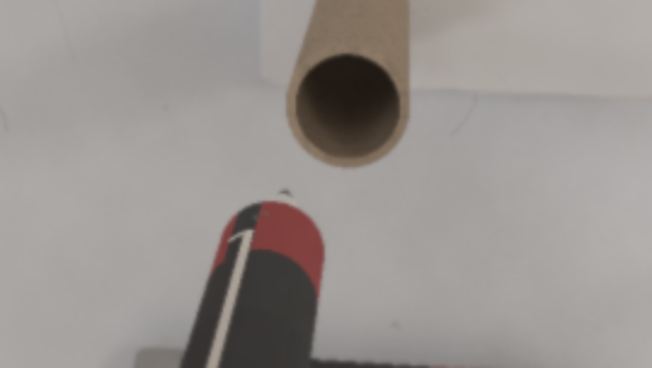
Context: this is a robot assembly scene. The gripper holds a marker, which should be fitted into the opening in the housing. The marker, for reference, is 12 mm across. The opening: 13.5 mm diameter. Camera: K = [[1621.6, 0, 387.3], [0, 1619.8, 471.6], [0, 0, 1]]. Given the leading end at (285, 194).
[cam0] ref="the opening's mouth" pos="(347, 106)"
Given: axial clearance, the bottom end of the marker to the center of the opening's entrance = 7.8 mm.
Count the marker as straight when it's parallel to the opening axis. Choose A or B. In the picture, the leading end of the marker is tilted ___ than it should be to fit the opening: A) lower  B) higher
B
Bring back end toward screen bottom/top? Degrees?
Toward screen top, 2°
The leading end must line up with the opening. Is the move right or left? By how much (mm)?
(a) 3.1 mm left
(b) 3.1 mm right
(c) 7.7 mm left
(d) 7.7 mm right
d
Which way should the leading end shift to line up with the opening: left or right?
right
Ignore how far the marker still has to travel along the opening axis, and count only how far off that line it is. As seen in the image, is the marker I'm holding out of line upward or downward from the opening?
downward
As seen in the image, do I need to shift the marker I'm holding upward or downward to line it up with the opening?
upward
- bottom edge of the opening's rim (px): (348, 158)
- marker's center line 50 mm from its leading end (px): (250, 347)
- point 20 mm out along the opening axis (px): (342, 144)
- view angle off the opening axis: 12°
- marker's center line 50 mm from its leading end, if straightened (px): (250, 330)
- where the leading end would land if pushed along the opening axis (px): (289, 178)
